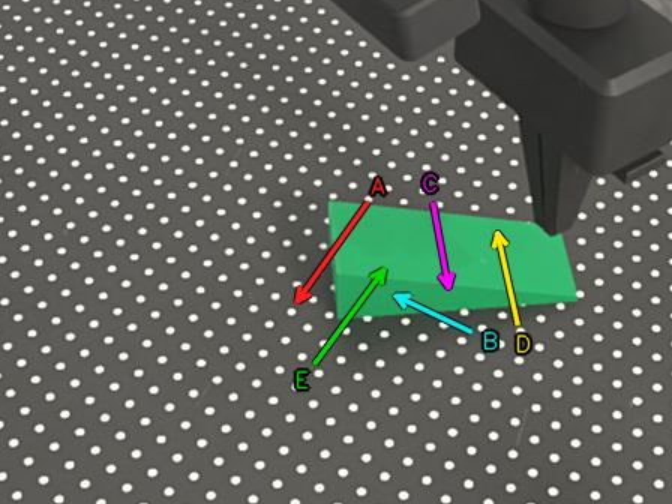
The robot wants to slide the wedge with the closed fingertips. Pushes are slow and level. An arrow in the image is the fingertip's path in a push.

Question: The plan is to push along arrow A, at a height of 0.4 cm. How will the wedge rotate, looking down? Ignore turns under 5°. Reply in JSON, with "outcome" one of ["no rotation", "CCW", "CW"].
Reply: {"outcome": "CCW"}
